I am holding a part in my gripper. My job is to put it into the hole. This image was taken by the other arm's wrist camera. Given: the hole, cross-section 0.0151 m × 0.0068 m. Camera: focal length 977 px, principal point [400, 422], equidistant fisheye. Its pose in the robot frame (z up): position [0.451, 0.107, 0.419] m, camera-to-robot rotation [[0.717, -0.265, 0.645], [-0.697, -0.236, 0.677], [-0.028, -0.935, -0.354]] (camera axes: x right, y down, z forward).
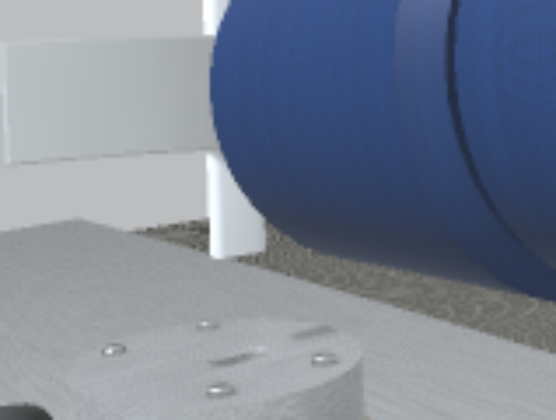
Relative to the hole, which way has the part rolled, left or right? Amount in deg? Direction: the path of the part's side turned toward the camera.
Can't tell exactly from this view: somewhere between 24° left and 5° right. I'd look again from closer, or from another side.
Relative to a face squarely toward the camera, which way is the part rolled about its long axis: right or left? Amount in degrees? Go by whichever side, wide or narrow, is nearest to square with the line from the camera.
Hard to tell from this view: probably between 4° right and 33° right. I'd look again from closer, or from another side.
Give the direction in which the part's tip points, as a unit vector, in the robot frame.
[0.04, 0.11, -0.99]
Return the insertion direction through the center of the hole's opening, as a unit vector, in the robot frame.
[0.00, 0.00, -1.00]
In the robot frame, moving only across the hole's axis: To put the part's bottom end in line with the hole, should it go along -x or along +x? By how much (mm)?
-x, 1.7 mm
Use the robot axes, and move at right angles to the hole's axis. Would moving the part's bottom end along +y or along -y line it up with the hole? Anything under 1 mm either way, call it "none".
none
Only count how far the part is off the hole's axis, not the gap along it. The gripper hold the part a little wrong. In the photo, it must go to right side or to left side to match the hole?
Left side
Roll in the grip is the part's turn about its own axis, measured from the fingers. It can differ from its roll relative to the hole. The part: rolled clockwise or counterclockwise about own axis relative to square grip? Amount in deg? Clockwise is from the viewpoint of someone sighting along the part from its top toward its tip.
Hard to tell from this view: probably between 17° clockwise and 11° counterclockwise. A closer look or another angle would help.
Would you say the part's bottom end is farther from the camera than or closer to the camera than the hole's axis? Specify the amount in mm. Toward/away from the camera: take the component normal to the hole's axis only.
Can't tell exactly from this view: probably between 2.0 mm closer and 11.0 mm farther. I'd look again from closer, or from another side.
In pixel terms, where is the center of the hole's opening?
[239, 357]
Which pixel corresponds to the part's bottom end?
[238, 252]
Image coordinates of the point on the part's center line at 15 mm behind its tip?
[236, 188]
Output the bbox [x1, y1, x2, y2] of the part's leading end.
[210, 246, 265, 258]
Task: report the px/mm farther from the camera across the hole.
1.2
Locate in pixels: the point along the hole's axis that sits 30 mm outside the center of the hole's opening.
[230, 230]
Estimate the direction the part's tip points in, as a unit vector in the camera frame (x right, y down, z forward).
[-0.02, 0.89, 0.45]
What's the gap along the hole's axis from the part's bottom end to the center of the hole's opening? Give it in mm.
24.7 mm
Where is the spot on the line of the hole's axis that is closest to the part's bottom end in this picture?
[232, 253]
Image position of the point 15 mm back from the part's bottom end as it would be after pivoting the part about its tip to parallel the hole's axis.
[233, 187]
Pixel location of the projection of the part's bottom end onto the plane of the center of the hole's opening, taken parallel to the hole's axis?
[245, 355]
